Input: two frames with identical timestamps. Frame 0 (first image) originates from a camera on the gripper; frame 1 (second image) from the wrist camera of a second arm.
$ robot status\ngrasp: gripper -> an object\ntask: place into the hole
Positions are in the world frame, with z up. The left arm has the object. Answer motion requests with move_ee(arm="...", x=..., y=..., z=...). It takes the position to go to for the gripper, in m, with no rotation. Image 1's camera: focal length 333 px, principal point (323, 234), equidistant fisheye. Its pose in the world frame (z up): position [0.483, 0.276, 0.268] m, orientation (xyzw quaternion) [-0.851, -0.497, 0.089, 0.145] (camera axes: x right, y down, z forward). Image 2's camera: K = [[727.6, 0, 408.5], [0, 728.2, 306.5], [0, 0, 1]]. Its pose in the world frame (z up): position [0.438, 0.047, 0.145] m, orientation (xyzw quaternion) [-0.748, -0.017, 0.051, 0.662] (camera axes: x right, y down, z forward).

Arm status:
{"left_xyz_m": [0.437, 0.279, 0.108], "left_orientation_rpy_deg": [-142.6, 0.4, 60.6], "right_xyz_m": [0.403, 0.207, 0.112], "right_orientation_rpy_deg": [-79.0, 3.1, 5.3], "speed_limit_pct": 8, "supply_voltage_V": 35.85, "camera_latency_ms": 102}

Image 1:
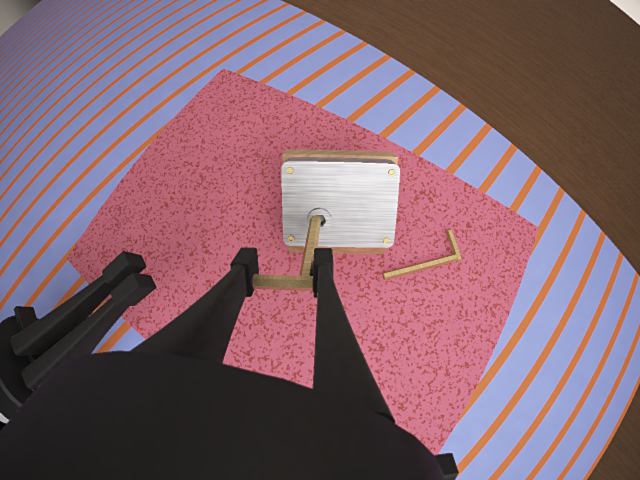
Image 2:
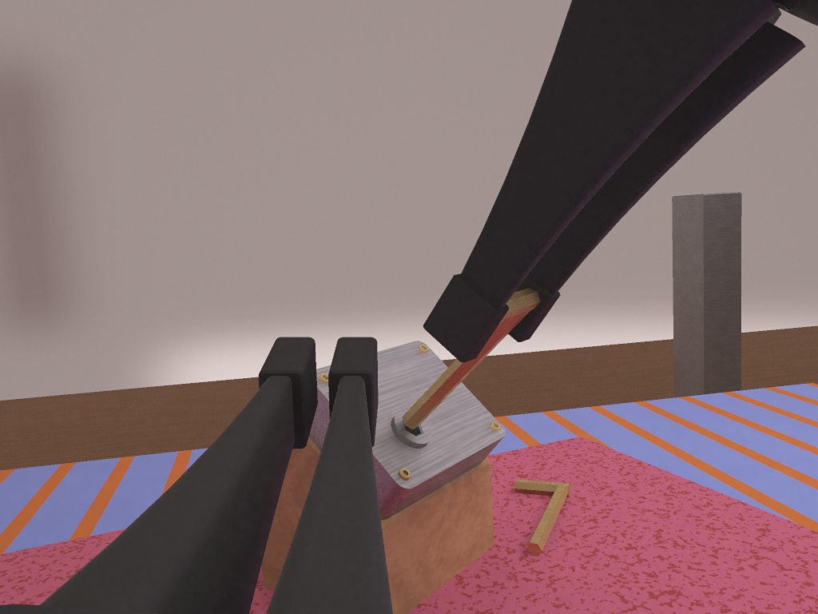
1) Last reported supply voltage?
35.85 V
